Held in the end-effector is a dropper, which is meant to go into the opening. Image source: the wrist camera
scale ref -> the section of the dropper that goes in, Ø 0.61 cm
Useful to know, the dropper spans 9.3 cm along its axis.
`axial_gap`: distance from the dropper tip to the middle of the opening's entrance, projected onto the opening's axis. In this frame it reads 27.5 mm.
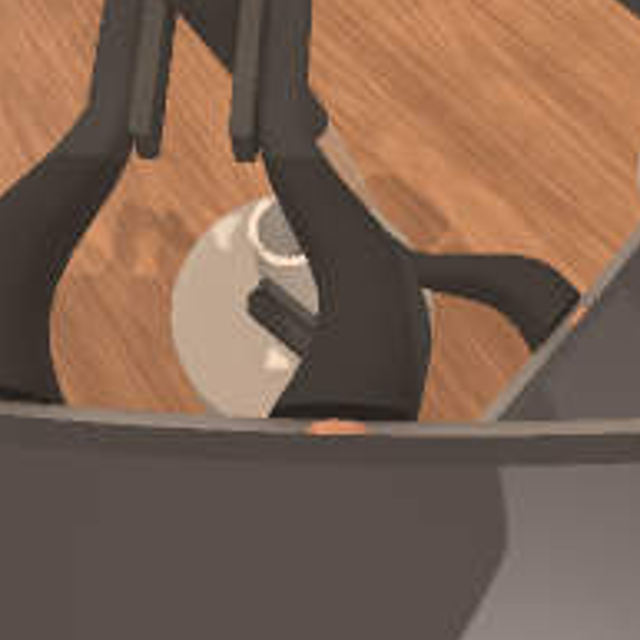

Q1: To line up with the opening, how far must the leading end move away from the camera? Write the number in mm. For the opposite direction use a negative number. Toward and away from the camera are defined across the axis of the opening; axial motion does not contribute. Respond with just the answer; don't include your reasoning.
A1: +10.6
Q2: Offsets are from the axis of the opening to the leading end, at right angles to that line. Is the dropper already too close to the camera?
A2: Yes
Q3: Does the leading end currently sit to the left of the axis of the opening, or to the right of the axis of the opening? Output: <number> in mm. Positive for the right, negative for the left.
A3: +16.5
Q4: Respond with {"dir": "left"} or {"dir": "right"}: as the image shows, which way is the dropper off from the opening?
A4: {"dir": "right"}
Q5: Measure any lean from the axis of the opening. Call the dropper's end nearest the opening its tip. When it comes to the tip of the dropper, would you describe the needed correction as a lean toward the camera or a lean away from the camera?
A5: Toward
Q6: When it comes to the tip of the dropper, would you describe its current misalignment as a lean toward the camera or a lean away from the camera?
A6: Away
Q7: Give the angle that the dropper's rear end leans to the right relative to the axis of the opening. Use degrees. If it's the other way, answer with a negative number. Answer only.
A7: -15
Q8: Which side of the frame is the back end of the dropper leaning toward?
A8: Left
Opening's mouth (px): (288, 228)
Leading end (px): (378, 215)
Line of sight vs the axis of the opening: 23 deg
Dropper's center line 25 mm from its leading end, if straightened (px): (379, 149)
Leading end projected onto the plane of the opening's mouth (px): (378, 272)
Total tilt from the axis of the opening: 16 deg
